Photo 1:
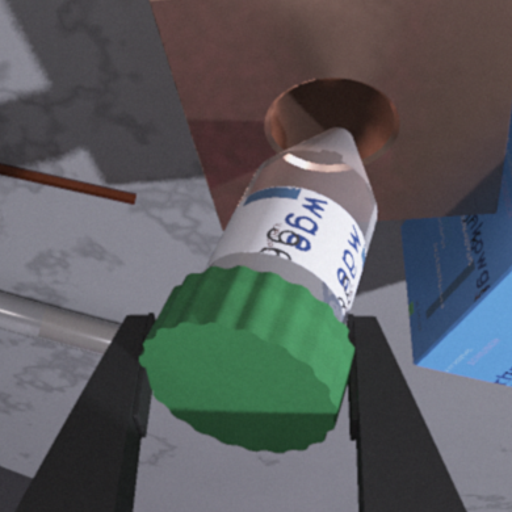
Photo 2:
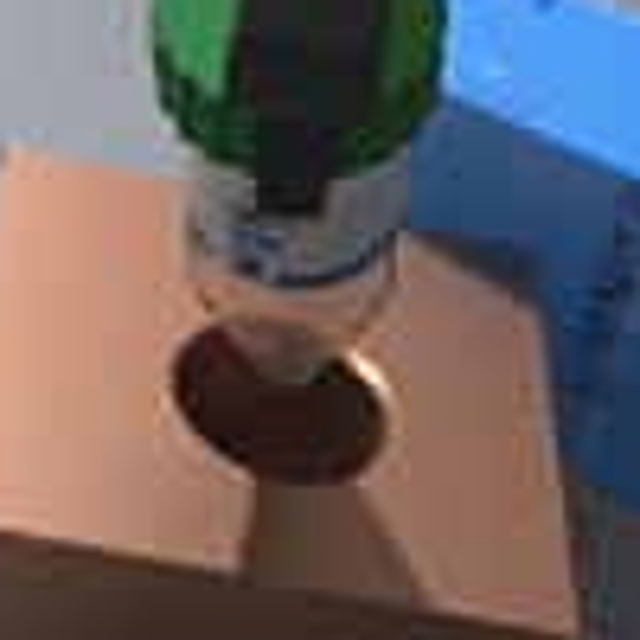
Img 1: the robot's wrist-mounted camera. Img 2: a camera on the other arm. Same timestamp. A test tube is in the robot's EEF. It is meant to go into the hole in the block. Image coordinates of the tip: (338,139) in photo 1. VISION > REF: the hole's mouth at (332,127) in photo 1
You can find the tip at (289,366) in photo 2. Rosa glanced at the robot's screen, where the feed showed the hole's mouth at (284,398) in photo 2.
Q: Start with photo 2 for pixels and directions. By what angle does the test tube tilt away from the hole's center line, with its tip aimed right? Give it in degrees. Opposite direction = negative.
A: +10

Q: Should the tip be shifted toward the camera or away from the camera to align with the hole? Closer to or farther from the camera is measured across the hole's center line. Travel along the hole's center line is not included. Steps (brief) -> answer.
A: Photo 2: tip at (289,366), hole at (284,398)
Photo 1: tip at (338,139), hole at (332,127)
Let g be the gap along the axis, d the offset away from photo 2's camera, and s the offset to the right in photo 2
s ≈ -0.6 mm
In photo 2 it looks 3.3 mm out along the axis: 0.75 g + 0.66 d = 3.3
In photo 1 it looks 1.1 mm across the axis (right is positive): 0.98 d - 0.18 s = 1.1
Solving: g = 3.5 mm, d = 1.0 mm
=> toward

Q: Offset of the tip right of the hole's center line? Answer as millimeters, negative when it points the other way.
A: -0.6

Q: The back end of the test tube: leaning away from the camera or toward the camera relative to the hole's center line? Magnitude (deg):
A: toward, 17 degrees
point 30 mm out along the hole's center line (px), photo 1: (336,266)
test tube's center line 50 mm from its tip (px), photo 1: (252,353)
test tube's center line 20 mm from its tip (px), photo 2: (292,251)
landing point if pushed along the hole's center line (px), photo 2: (281,390)
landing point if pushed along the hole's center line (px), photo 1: (338,125)
